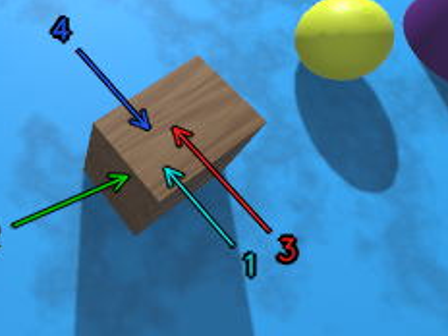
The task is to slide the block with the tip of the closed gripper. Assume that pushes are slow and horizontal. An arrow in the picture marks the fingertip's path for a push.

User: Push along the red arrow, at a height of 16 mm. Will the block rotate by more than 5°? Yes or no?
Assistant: Yes
